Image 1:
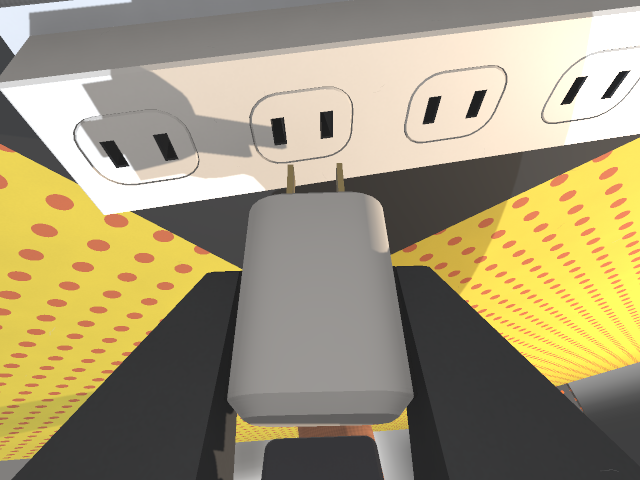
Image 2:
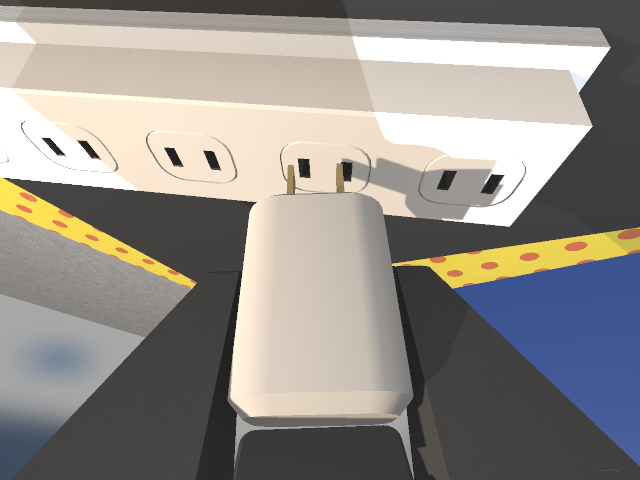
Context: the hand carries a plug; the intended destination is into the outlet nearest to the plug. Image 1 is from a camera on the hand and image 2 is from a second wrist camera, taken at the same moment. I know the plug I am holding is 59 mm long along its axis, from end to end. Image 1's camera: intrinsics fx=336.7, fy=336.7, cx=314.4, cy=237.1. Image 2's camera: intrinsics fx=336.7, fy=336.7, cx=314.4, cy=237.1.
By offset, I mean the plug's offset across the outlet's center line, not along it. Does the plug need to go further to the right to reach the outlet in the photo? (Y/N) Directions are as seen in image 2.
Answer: Y

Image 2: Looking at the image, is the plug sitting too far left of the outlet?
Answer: Yes

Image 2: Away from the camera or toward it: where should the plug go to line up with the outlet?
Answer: Away from it

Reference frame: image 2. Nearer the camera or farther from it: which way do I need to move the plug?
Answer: Farther from it.

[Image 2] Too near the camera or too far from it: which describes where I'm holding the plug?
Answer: Too near the camera.

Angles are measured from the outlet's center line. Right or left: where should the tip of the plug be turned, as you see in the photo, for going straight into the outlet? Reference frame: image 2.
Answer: right

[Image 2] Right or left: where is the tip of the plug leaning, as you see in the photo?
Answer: left

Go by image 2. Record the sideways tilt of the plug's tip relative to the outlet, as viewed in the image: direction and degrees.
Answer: Left, 9°

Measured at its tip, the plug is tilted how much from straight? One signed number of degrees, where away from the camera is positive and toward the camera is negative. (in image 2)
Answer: +4°

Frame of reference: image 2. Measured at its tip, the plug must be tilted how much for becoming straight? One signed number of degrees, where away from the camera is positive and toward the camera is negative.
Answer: -4°
